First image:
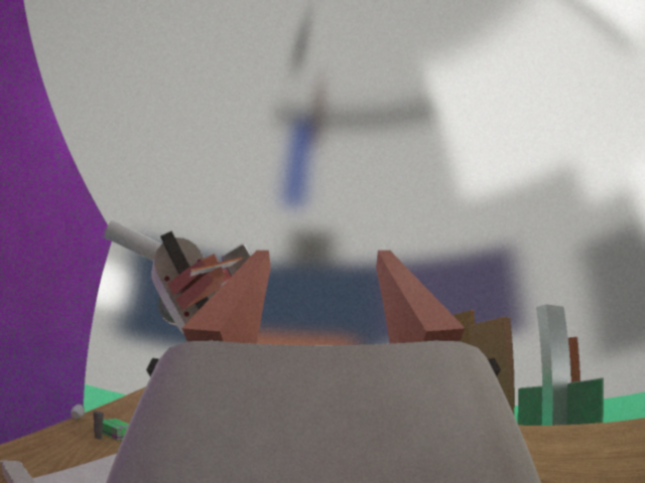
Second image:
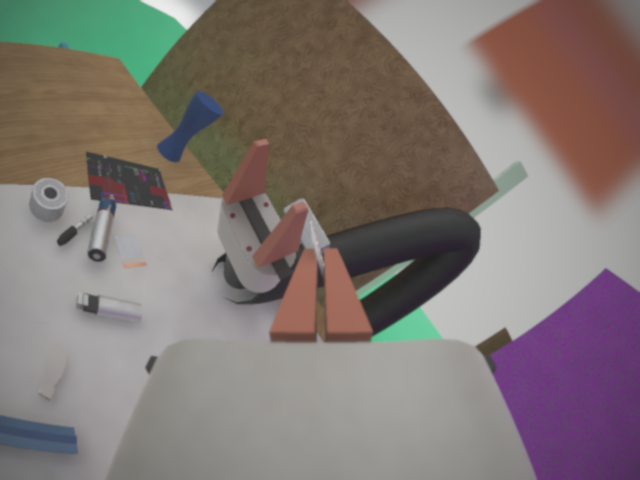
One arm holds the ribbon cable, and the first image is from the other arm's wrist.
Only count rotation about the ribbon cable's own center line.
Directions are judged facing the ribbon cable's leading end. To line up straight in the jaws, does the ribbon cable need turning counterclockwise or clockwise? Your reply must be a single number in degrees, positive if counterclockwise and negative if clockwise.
+14

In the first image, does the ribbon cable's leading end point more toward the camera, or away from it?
toward

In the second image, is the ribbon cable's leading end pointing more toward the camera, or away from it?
away
